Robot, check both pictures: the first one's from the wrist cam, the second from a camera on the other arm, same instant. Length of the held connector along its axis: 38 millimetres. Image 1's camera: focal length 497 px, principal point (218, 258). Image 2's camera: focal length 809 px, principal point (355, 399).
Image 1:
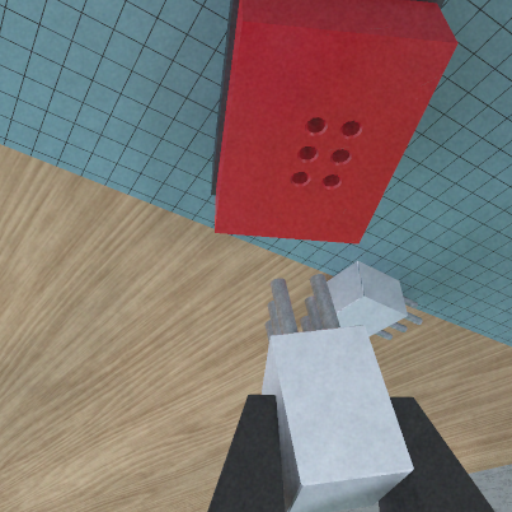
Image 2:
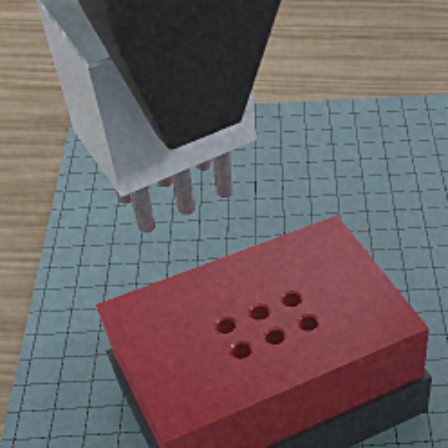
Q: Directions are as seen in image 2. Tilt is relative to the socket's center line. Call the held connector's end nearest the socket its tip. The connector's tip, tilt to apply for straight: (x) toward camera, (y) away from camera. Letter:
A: x
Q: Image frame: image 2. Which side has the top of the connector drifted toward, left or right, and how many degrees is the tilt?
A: Right, 2.4°
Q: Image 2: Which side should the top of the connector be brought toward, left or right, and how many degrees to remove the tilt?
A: Left, 2.4°
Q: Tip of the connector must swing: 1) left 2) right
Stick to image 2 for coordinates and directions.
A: 2
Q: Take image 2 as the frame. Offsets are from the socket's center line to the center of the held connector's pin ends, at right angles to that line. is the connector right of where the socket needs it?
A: no
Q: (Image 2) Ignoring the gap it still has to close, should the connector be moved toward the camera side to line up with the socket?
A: Yes
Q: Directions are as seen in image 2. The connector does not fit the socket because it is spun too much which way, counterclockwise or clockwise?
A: counterclockwise
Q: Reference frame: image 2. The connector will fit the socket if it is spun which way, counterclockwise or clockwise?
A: clockwise
